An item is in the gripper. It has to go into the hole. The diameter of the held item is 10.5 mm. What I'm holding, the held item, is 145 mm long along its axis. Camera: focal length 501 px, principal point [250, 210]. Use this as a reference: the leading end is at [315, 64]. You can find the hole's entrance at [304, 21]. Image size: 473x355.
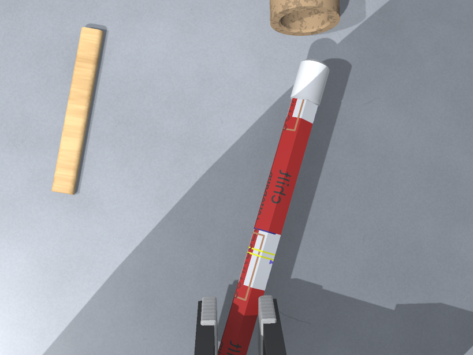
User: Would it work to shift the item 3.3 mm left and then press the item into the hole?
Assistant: Not yet. Swing the item's tail end 17° right and 3° to the far side, pivoting on its leading end. Then make that move, and guide it straight in.
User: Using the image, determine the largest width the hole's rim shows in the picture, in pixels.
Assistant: 49
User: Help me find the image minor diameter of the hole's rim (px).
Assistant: 21
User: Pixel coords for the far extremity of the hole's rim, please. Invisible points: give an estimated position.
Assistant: [305, 31]
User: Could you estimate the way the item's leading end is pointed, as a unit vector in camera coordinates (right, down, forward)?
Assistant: [0.28, -0.96, 0.06]
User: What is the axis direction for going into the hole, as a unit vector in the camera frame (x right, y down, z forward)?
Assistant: [-0.02, -1.00, 0.05]
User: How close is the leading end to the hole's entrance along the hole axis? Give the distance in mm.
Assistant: 15.0 mm
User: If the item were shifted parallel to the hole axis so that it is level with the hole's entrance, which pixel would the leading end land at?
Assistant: [314, 22]
